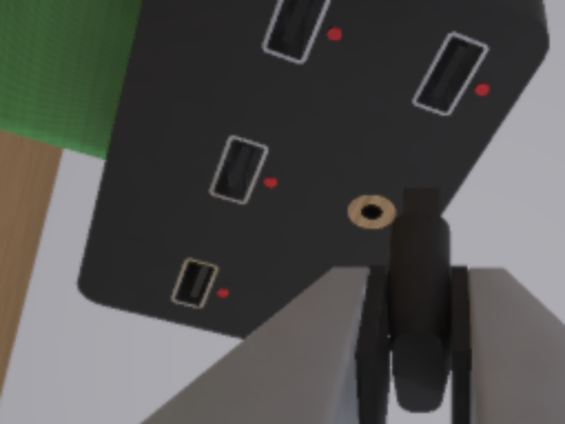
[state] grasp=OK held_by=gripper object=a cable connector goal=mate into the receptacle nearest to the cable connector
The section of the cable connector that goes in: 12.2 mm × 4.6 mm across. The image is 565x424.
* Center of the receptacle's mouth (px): (449, 75)
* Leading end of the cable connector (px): (422, 223)
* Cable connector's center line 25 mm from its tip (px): (419, 367)
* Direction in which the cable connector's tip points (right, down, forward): [0.00, -0.76, 0.65]
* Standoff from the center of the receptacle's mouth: 28.8 mm
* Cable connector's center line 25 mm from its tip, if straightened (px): (426, 380)
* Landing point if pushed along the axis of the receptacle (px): (420, 83)
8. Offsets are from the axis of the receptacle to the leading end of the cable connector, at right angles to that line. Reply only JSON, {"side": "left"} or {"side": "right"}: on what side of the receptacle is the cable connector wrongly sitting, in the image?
{"side": "left"}
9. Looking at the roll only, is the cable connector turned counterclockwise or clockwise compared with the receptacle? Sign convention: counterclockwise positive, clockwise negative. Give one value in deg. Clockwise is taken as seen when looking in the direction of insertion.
25
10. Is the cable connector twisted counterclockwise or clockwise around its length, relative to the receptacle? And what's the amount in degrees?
Counterclockwise, 25 degrees
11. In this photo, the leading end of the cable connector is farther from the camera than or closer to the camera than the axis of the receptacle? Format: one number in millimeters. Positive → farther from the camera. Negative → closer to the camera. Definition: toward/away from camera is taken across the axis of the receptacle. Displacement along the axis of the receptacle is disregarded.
1.2
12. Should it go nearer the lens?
Yes
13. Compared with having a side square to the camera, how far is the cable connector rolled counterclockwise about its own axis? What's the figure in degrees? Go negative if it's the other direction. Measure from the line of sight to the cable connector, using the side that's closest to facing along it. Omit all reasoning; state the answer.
2
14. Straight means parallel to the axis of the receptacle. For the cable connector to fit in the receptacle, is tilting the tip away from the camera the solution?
No
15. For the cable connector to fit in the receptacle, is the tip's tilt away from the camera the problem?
Yes
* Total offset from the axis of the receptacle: 4.6 mm
